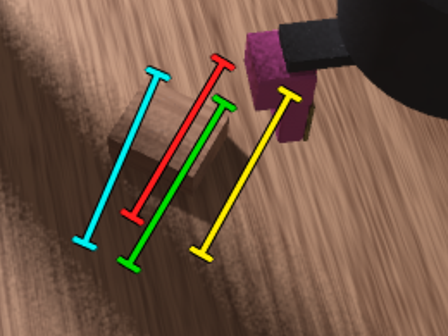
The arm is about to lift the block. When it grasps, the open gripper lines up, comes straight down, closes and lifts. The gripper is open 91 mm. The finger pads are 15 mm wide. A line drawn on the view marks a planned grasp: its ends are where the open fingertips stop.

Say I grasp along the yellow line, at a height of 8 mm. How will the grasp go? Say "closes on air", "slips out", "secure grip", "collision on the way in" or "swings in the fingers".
closes on air
